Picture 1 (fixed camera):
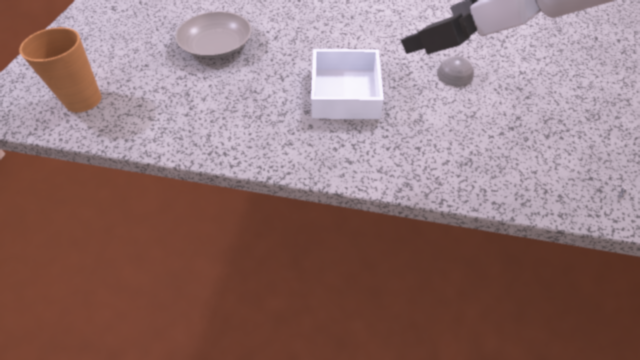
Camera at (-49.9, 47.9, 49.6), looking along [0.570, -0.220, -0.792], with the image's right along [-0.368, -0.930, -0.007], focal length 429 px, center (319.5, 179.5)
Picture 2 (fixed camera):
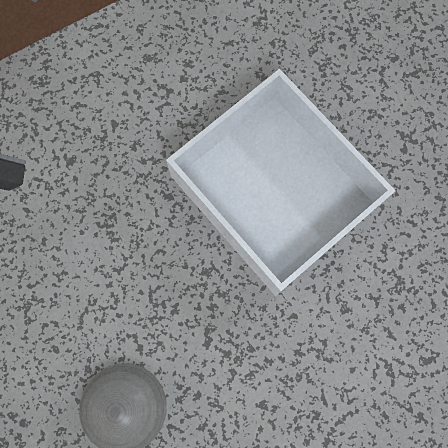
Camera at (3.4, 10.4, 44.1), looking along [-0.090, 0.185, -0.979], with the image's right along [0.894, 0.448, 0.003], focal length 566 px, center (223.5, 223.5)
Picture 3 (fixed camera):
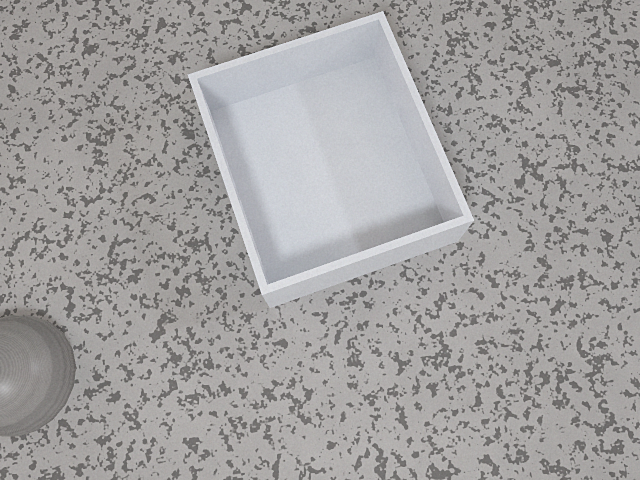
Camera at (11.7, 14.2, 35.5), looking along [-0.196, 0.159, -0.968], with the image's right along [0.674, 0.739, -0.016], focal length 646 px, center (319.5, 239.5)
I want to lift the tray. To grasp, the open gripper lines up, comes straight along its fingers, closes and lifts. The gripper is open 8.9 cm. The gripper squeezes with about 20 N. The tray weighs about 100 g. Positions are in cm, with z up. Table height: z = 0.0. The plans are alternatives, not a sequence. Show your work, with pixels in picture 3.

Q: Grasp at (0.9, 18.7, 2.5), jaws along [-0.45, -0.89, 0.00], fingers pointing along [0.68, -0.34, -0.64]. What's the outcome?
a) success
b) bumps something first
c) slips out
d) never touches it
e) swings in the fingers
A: Open fingertips: (175, 218) and (335, 175)
Their height above the table: 2.5 cm
Way in: clear.
The fingers overlap it by 3.8 cm from their tips.
Width at the pads: 0.5 cm
Once gripped, the pads press on it head-on.
Weight: about 100 g
Center of mass: (326, 164)
The pads can hold that.
Answer: a

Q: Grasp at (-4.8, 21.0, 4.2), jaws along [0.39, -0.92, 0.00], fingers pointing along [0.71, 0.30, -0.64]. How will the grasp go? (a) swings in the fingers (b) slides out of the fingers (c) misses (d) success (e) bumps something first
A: Open fingertips: (175, 155) and (251, 18)
Their height above the table: 4.2 cm
Way in: clear.
The fingers overlap it by 1.1 cm from their tips.
They meet a corner or a slope.
That's too steep for friction to hold.
Answer: b
